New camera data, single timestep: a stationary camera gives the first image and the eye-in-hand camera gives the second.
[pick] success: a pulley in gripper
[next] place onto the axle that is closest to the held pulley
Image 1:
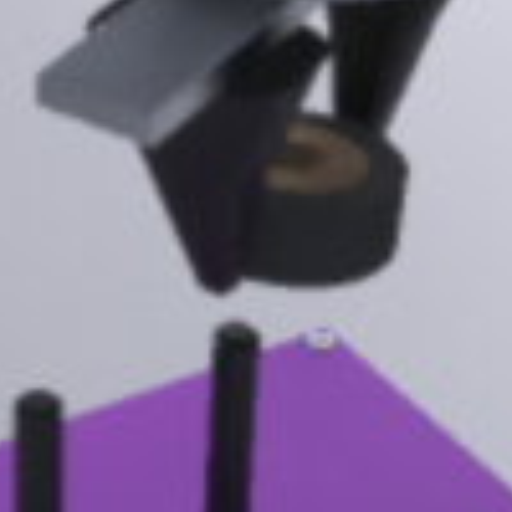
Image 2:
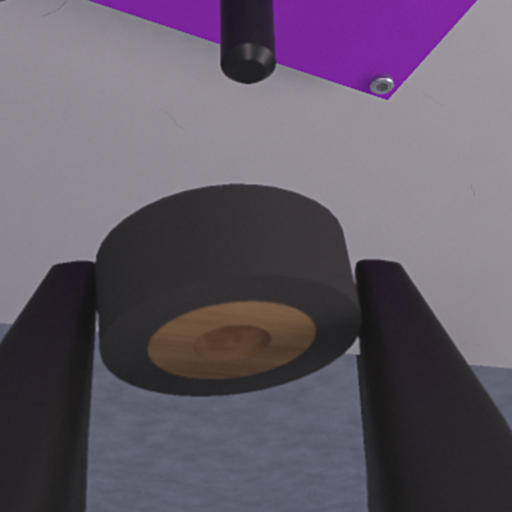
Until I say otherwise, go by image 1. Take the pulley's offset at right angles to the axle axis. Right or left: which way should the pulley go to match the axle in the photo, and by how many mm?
Left, 7 mm

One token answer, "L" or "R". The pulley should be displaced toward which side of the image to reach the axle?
L

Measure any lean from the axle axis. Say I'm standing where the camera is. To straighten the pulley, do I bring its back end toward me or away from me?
Toward

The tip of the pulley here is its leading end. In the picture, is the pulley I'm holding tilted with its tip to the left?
Yes

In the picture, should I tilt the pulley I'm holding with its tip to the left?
No

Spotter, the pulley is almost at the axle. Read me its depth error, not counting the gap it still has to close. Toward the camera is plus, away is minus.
+9 mm

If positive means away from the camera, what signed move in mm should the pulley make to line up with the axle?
+9 mm
